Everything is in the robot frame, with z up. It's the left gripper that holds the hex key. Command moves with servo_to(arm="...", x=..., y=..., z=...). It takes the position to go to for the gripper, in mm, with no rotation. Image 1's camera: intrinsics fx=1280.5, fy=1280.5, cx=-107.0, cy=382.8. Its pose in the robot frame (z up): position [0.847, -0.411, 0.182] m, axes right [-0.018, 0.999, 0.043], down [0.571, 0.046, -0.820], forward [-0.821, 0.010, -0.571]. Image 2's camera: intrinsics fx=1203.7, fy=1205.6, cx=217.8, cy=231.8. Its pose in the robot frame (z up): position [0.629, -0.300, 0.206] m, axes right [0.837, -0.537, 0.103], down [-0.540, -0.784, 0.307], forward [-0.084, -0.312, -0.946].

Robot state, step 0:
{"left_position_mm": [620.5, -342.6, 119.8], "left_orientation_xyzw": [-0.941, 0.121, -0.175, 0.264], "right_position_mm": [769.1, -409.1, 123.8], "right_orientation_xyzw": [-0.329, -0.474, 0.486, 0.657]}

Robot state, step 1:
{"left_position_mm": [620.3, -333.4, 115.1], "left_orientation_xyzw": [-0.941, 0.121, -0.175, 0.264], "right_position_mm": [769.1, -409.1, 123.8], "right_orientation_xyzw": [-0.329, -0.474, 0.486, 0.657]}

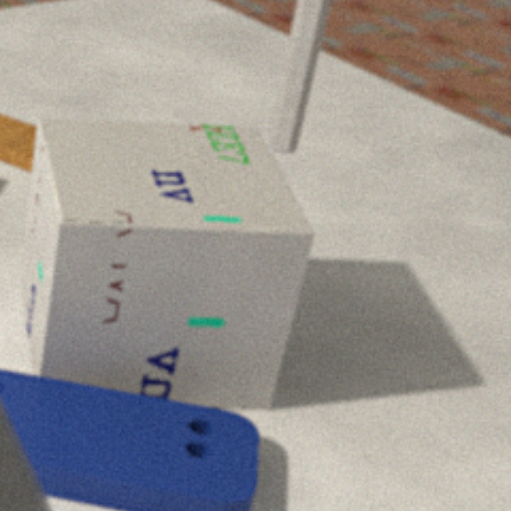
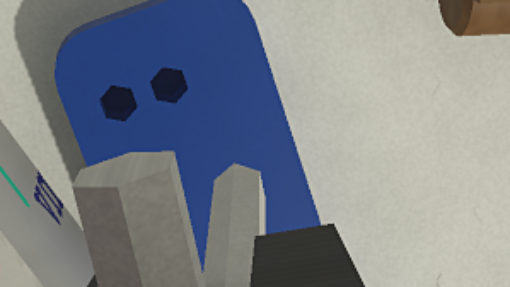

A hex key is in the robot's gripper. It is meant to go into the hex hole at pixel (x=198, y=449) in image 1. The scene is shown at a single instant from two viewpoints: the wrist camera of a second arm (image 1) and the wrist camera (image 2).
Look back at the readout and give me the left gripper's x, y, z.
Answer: [620.3, -333.4, 115.1]

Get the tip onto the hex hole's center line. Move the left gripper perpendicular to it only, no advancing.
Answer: servo_to(arm="left", x=616.1, y=-334.8, z=115.1)

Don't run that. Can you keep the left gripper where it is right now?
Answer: servo_to(arm="left", x=620.3, y=-333.4, z=115.1)
